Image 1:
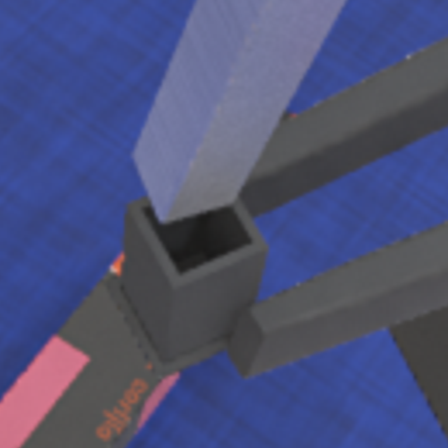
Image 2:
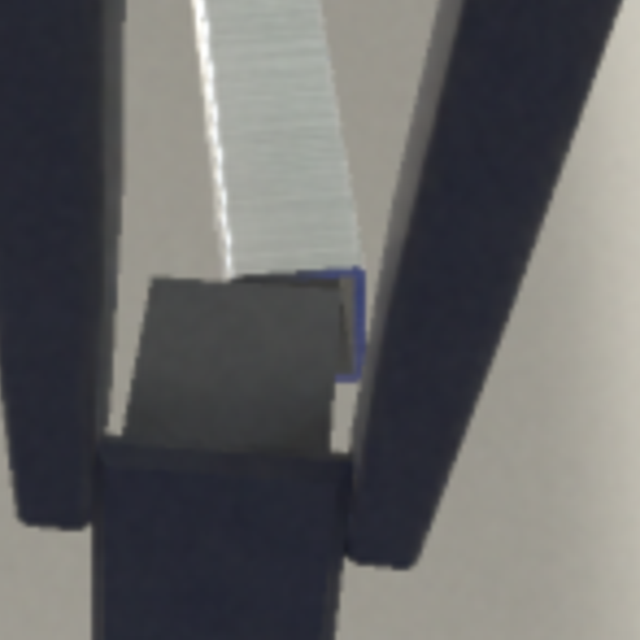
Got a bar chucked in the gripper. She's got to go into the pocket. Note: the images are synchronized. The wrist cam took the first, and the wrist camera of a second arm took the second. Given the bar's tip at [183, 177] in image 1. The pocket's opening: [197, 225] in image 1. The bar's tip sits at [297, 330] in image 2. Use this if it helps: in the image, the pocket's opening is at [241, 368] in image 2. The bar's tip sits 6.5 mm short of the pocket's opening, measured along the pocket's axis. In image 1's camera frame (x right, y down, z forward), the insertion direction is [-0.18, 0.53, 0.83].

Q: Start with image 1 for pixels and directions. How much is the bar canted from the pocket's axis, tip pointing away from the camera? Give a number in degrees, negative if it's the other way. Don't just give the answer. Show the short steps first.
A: If it were straight, the bar would be seen about 31° from end-on
It's seen about 28° from end-on
Its back end leans 31 - 28 = 3° closer to the camera, so its tip points farther from the camera
Answer: +3
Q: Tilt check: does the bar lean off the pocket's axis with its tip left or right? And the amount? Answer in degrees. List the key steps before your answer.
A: Tip at [183, 177]
30 mm back along its center line: [241, 57]
If it were straight, that would be at [202, 34]
The difference has a component of 42.5 px right
At about 9.44 px/mm, that's 42.5 / 9.44 = 4.5 mm
Its back end leans asin(4.5 / 30) = 9° that way, so its tip points left
Answer: Left, 9 degrees
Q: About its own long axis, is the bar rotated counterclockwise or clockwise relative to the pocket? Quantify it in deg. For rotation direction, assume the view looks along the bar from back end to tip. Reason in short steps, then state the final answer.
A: Across its tip, its midline runs from [145, 187] to [221, 167]
Matched to the pocket, that would run from [147, 190] to [219, 164]
So it's rolled about 5° clockwise
Answer: Clockwise, 5 degrees
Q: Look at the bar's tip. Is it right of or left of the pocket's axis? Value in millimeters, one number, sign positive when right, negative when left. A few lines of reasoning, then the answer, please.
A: Tip at [183, 177], pocket at [197, 225]
Gap along the axis ≈ 6.5 mm
Pushed straight in, it lands at [180, 203]
Its miss has a component of 20.0 px left
Scale that way ≈ 8.1 px/mm
Offset = 20.0 / 8.1 = 2.5 mm
Answer: -2.5
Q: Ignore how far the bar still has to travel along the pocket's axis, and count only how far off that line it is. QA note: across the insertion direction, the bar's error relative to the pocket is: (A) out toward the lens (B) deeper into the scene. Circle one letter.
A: B
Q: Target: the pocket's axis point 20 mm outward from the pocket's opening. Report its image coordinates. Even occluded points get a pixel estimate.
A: [210, 141]
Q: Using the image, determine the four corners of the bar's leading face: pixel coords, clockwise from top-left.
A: [130, 151], [206, 132], [236, 202], [160, 224]
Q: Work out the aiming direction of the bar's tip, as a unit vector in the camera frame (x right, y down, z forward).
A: [-0.33, 0.45, 0.83]
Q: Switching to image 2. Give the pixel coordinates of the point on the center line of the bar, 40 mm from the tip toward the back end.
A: [259, 44]
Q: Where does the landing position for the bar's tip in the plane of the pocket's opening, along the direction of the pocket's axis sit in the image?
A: [292, 377]
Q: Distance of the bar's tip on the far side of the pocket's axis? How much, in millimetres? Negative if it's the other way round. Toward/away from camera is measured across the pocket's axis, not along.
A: +0.3
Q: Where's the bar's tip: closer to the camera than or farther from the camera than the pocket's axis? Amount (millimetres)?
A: Farther, 0.3 mm
